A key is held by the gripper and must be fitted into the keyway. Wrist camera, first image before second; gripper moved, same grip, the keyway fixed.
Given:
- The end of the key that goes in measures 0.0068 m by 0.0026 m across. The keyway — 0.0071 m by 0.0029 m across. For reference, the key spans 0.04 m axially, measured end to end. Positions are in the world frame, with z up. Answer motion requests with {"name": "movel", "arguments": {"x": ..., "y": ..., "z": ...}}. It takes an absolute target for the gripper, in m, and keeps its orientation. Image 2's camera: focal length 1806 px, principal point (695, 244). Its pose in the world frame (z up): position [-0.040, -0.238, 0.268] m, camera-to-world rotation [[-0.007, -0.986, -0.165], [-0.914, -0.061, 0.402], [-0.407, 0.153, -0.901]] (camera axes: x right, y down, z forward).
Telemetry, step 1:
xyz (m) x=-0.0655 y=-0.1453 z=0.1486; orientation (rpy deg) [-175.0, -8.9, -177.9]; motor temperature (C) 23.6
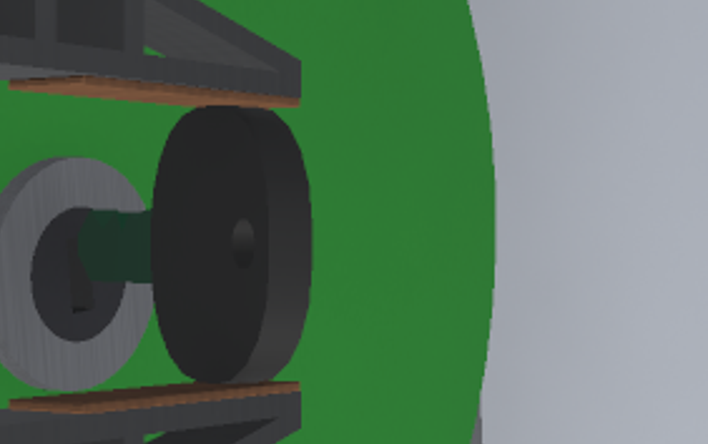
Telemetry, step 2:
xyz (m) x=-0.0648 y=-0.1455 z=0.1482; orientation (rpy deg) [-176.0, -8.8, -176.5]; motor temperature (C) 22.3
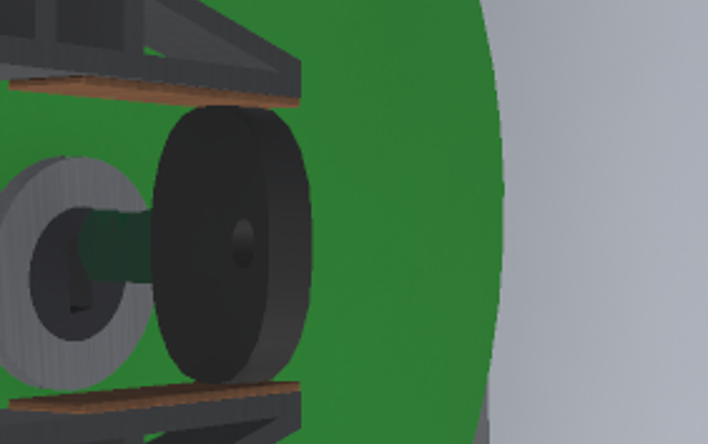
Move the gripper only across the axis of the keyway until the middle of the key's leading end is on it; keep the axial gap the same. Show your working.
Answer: Now at x=-0.0648 y=-0.1455 z=0.1482
Move by x=-0.0027 y=0.0000 z=0.0010
x: -0.0648 - 0.0027 = -0.0675
y: -0.1455 + 0.0000 = -0.1455
z: 0.1482 + 0.0010 = 0.1492
So: {"name": "movel", "arguments": {"x": -0.0675, "y": -0.1455, "z": 0.1492}}
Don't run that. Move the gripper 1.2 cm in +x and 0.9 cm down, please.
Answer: {"name": "movel", "arguments": {"x": -0.0528, "y": -0.1455, "z": 0.1392}}
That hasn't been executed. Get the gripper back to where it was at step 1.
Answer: {"name": "movel", "arguments": {"x": -0.0655, "y": -0.1453, "z": 0.1486}}
